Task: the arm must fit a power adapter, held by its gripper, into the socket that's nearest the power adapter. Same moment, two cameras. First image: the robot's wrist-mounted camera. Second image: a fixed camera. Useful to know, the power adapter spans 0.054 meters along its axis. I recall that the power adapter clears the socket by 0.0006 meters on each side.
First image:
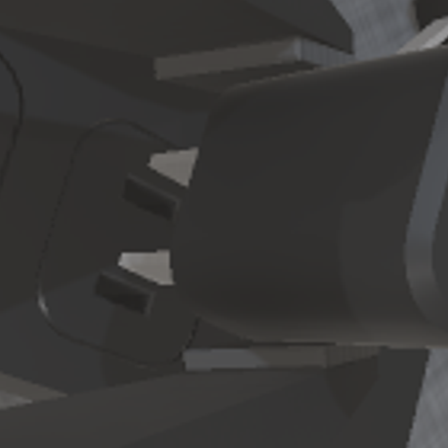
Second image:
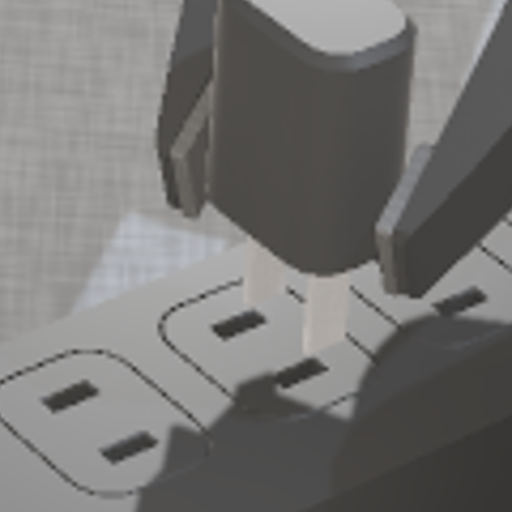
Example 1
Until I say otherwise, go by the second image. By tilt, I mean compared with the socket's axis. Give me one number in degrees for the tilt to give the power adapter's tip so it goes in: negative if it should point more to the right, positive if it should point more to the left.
+2°
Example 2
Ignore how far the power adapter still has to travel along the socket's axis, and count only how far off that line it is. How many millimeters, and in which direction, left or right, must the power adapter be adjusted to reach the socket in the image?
2.9 mm, left
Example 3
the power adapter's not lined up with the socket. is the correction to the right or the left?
to the left
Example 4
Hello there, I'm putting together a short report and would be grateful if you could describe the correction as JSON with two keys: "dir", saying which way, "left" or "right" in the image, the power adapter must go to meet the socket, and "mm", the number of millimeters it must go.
{"dir": "left", "mm": 2.9}
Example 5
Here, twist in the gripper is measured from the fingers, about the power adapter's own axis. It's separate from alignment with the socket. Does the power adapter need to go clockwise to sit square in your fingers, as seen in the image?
No
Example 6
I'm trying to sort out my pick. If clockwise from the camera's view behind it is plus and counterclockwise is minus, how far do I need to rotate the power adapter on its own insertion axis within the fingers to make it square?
-25°
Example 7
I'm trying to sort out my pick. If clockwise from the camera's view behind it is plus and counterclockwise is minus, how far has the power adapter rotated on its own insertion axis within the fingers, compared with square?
25°
